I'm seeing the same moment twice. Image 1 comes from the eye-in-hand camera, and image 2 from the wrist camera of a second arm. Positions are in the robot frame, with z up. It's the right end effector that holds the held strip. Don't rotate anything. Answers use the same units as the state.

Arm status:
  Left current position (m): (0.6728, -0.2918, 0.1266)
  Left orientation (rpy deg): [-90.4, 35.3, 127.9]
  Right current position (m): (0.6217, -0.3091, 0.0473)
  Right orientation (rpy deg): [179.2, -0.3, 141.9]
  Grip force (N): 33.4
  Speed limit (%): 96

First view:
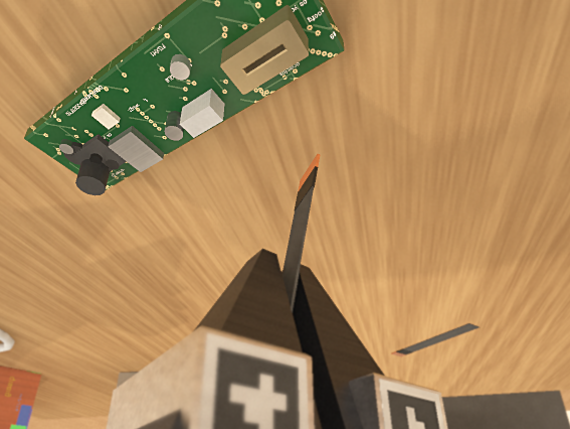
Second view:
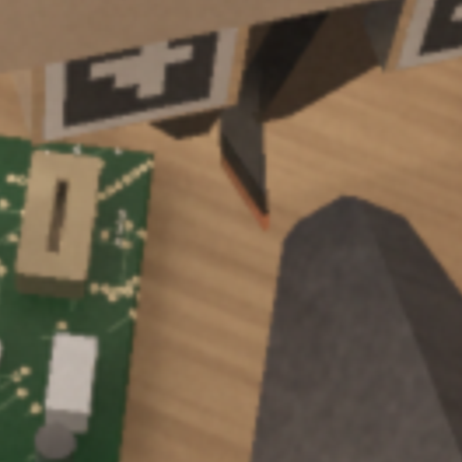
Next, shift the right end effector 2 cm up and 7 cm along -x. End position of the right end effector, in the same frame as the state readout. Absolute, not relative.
(0.5517, -0.3091, 0.0673)
